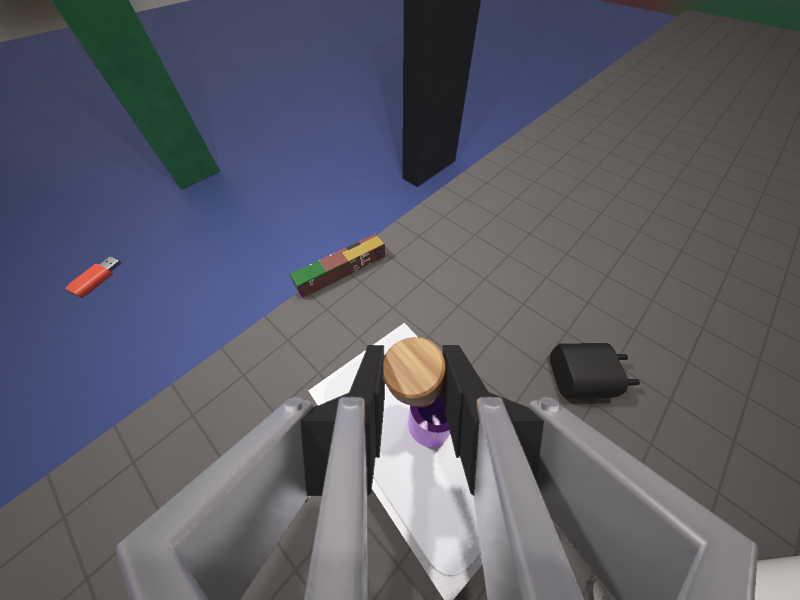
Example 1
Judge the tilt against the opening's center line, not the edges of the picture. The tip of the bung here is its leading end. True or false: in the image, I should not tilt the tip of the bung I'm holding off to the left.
False
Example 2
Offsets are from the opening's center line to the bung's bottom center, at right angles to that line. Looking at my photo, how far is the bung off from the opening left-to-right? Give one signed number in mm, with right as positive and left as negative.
-7.8 mm
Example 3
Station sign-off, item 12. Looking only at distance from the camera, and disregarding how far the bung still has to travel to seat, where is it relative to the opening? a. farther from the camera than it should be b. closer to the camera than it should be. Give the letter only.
a
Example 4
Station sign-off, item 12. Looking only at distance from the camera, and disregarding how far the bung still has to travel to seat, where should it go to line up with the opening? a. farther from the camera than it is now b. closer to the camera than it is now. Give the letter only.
b
